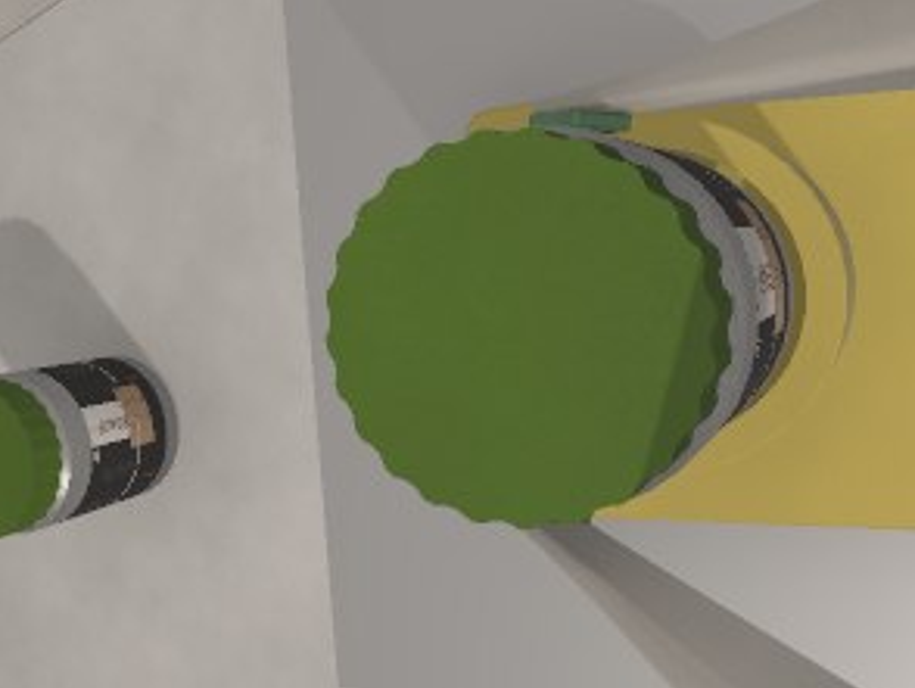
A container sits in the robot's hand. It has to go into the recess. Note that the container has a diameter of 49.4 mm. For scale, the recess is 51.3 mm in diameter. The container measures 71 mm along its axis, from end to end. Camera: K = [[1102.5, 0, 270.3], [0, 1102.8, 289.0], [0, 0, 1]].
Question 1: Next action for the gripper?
It's lined up and straight, so guide it straight in.
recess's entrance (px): (644, 295)
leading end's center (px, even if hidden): (637, 296)
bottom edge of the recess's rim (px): (641, 439)
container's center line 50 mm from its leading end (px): (555, 316)
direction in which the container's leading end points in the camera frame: [0.51, -0.05, 0.86]
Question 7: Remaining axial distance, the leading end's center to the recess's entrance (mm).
Unclear from nearly end-on: about 0 to 9 mm. A look from the side would settle it.
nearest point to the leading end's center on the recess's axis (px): (639, 296)
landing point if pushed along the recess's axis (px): (642, 294)
